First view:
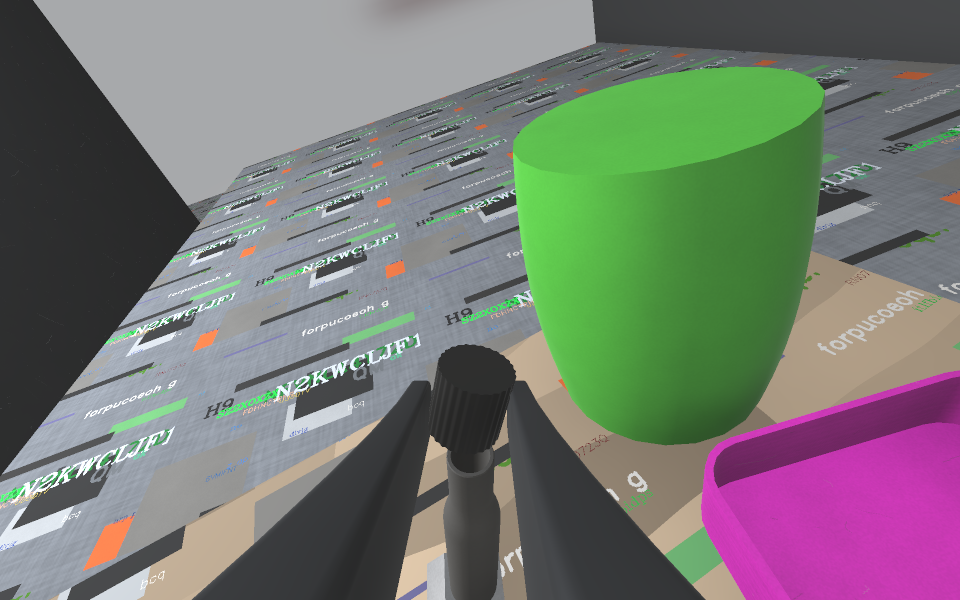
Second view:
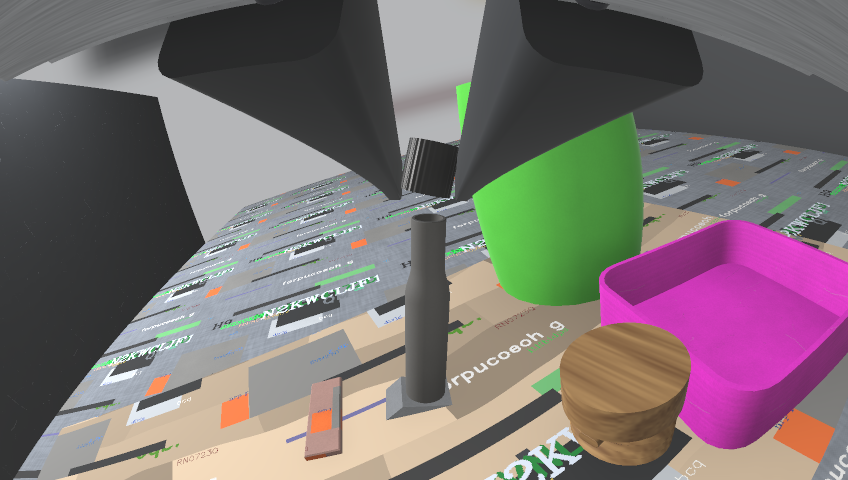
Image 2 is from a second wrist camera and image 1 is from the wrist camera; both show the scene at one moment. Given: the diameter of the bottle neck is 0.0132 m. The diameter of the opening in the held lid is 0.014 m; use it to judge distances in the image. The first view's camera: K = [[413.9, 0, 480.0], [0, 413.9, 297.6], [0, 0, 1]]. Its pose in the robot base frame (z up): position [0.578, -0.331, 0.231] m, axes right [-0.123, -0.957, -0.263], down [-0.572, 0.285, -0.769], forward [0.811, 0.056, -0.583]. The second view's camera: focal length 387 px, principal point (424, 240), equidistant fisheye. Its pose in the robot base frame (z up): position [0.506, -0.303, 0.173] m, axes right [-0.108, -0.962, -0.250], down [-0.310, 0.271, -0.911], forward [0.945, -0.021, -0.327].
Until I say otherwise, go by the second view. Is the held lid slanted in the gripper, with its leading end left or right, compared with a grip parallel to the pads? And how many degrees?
11.1° left
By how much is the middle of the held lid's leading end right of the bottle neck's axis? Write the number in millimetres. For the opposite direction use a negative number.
-1.7
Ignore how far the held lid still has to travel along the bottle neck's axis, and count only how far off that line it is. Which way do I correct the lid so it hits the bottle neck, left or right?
right
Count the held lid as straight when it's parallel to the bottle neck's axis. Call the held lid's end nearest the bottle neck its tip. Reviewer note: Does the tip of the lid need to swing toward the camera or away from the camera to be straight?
The tip needs to swing 7.7° away from the camera.
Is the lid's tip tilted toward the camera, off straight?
Yes.
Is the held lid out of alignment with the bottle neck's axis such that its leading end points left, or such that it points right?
Left
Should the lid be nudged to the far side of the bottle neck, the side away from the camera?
No
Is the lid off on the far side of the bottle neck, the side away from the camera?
Yes
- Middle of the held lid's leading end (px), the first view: (463, 424)
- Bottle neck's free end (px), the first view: (470, 454)
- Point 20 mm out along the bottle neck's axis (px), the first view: (469, 406)
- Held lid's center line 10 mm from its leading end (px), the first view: (470, 396)
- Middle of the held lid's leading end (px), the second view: (424, 192)
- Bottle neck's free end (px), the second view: (428, 217)
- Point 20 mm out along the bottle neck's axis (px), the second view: (429, 164)
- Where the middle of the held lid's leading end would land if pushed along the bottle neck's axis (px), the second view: (424, 215)
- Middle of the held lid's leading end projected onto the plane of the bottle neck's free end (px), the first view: (464, 445)
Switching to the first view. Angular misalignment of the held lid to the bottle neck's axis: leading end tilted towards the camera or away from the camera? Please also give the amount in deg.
7.1° towards
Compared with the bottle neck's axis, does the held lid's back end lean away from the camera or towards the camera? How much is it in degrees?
7.1° away
